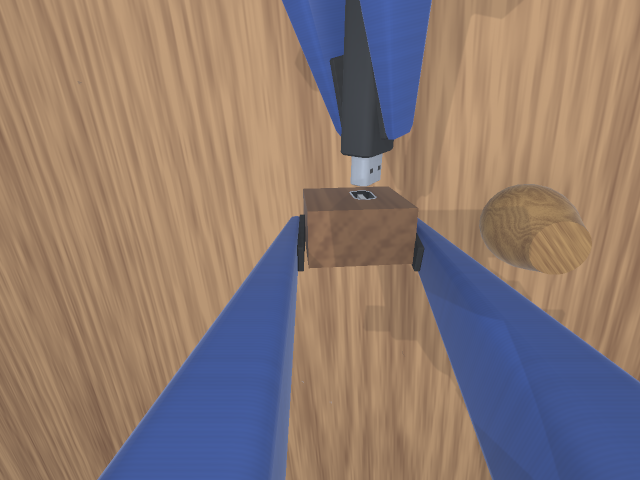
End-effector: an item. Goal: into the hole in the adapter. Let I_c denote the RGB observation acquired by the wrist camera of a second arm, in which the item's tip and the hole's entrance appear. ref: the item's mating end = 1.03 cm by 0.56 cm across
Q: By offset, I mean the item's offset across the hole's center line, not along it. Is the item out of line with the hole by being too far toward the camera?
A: Yes

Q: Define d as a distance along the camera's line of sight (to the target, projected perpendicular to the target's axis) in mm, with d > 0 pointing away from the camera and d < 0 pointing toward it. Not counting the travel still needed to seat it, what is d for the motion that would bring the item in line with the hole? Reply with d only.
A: 6

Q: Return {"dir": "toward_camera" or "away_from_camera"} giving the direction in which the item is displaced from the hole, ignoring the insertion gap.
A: {"dir": "toward_camera"}

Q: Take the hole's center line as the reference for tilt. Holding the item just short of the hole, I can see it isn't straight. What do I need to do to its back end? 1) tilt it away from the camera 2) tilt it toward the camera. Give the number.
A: 1

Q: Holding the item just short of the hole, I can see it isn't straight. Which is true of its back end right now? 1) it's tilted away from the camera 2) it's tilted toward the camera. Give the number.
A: 2

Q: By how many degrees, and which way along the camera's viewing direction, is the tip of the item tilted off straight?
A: 5° away from the camera

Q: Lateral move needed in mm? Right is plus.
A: -1 mm
